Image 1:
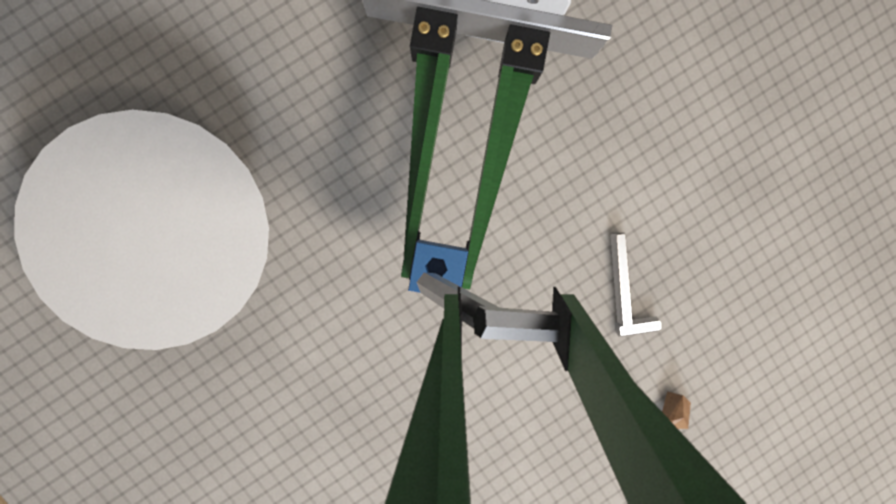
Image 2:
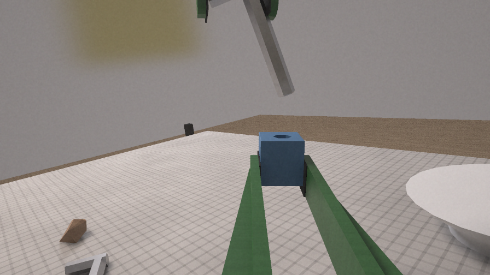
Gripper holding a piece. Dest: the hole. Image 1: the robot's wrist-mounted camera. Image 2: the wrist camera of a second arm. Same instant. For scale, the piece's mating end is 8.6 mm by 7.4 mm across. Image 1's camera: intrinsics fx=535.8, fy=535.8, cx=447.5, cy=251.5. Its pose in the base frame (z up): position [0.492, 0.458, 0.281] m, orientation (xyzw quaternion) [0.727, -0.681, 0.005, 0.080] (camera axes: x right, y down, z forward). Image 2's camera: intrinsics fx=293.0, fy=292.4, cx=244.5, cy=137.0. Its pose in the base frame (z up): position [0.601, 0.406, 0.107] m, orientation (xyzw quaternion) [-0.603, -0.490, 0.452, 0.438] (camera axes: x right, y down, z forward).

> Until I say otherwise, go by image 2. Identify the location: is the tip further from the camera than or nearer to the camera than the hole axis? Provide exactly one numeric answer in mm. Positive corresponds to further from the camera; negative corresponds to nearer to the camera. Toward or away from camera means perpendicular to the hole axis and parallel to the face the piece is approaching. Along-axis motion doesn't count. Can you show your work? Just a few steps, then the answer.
Tip at [287, 94], hole at [282, 136]
Gap along the axis ≈ 20.0 mm
Pushed straight in, it lands at [285, 134]
Its miss has a component of 1.7 px further from the camera
Scale that way ≈ 0.45 px/mm
Offset = 1.7 / 0.45 = 3.8 mm
So: +3.8

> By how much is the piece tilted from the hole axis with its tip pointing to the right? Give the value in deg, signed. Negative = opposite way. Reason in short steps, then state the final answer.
Tip at [287, 94]
30 mm back along its center line: [265, 33]
If it were straight, that would be at [289, 28]
The difference has a component of 23.8 px to the left
At about 2.18 px/mm, that's 23.8 / 2.18 = 10.9 mm
Its tail end leans asin(10.9 / 30) = 21° that way, so its tip points to the right
So: +21
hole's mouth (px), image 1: [436, 268]
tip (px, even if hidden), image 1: [427, 282]
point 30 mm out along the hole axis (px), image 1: [434, 277]
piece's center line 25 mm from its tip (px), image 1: [454, 298]
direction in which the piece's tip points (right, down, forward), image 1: [-0.36, -0.14, 0.92]
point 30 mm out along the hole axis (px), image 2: [284, 73]
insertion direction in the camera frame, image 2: [0.00, 0.97, 0.23]
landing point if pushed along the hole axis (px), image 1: [429, 276]
